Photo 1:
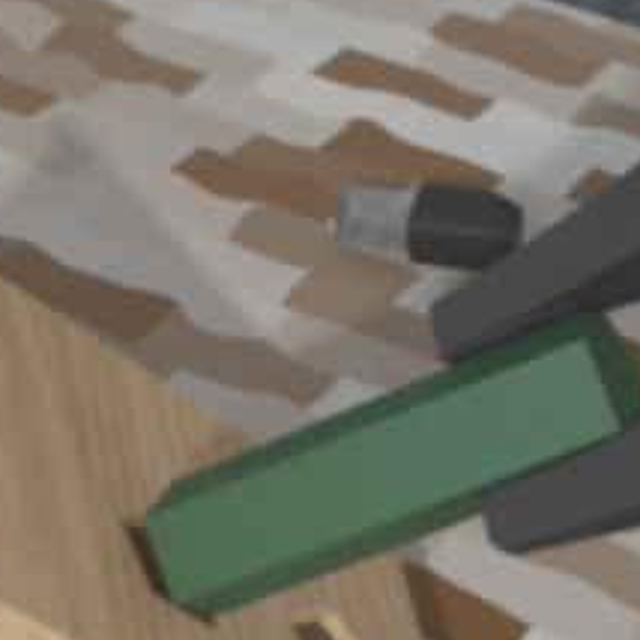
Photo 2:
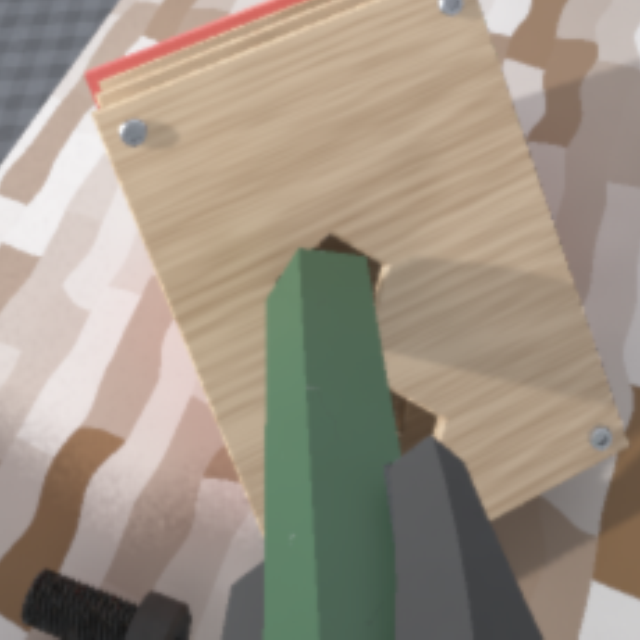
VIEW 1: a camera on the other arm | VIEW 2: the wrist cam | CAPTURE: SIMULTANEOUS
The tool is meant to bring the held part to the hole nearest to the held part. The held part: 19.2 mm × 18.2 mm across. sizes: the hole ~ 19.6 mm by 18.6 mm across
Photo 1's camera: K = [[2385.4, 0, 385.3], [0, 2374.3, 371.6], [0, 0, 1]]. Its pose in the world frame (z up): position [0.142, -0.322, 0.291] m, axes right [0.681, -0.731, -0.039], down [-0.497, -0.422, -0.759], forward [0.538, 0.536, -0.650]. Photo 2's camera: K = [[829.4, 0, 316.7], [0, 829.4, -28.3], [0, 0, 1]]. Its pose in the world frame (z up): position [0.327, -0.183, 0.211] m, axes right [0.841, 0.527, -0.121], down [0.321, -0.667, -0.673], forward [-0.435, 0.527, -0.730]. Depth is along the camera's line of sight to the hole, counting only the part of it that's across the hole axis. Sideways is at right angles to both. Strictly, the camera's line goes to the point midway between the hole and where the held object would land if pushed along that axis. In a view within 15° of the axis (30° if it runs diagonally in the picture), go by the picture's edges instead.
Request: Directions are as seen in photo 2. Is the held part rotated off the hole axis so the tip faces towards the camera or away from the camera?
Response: towards

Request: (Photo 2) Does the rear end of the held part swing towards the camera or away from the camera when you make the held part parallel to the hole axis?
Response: towards

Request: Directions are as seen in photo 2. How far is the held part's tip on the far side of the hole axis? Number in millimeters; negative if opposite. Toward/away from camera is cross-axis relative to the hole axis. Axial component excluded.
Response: -3.1

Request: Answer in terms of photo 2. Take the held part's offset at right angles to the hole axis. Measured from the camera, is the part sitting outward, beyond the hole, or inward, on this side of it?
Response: Inward

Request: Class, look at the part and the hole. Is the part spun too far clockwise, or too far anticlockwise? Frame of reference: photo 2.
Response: anticlockwise

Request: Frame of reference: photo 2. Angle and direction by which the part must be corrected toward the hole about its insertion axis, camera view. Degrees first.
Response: 25° clockwise

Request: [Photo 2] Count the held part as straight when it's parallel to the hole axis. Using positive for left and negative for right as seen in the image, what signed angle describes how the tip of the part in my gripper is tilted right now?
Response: -14°

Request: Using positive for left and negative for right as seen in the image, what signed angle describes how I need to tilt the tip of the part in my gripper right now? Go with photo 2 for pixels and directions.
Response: 14°
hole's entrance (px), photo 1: (180, 567)
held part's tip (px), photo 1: (186, 551)
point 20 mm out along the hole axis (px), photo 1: (284, 478)
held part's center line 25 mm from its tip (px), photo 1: (346, 487)
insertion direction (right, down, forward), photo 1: [-0.72, 0.62, 0.33]
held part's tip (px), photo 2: (323, 291)
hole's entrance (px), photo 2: (334, 291)
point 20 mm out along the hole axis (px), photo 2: (363, 346)
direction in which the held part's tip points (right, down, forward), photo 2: [-0.05, -0.30, 0.95]
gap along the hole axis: 3.9 mm
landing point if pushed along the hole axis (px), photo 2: (318, 282)
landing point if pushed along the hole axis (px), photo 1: (166, 569)

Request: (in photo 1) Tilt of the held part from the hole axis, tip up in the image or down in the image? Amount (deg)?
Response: 17° up

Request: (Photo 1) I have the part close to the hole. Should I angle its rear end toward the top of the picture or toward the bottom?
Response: Top
